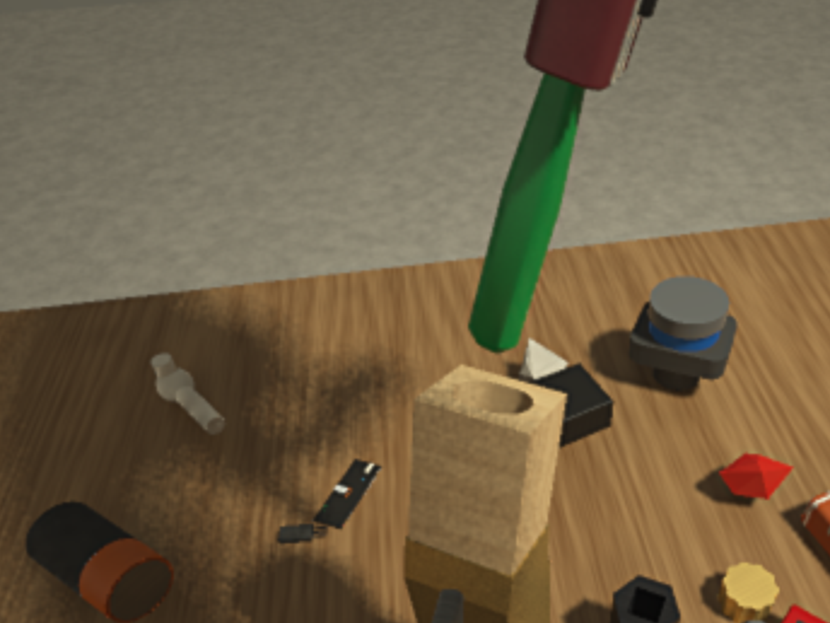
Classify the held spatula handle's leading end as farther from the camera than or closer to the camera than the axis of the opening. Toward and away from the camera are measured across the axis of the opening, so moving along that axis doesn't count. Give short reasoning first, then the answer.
Leading end at (490, 344), opening at (492, 396)
Gap along the axis ≈ 2.7 mm
Pushed straight in, it lands at (489, 352)
Its miss has a component of 43.3 px farther from the camera
Scale that way ≈ 1.44 px/mm
Offset = 43.3 / 1.44 = 30.1 mm
So: Farther
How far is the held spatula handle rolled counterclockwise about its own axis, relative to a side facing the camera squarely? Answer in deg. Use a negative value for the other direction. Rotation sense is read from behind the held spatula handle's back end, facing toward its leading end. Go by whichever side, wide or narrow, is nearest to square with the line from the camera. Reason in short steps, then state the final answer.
Across its leading end, its midline runs from (476, 337) to (503, 351)
Square to the camera, that would run from (474, 340) to (505, 349)
So it's rolled about 20° clockwise
So: -20
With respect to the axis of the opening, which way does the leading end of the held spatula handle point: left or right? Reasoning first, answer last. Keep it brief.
Leading end at (490, 344)
50 mm back along its center line: (533, 191)
If it were straight, that would be at (505, 174)
The difference has a component of 28.7 px right
At about 3.74 px/mm, that's 28.7 / 3.74 = 7.7 mm
Its back end leans asin(7.7 / 50) = 9° that way, so its leading end points left
So: Left
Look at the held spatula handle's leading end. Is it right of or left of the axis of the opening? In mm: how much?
Left, 2.1 mm
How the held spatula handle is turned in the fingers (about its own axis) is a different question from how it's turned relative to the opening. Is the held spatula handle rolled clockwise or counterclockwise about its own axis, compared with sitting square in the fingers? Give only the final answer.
Clockwise
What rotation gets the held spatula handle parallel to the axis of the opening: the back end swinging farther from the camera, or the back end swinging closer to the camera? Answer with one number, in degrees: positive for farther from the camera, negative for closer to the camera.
12
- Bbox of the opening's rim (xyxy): [451, 380, 533, 414]
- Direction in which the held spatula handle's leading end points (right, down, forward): [-0.26, 0.73, 0.64]
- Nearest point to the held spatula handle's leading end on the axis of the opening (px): (493, 387)
